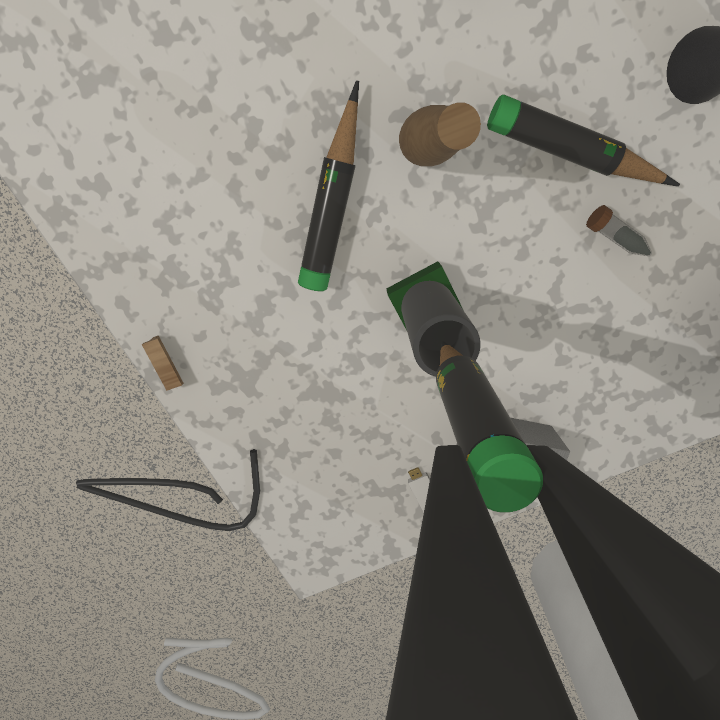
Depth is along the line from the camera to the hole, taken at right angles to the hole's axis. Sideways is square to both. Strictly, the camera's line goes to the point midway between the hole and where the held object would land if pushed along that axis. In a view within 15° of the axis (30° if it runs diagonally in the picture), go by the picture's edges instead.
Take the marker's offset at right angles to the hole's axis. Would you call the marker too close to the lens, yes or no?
Yes

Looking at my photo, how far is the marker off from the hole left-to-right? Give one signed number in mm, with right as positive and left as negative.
-1 mm

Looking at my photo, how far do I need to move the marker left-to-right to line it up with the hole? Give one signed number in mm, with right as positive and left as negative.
+1 mm
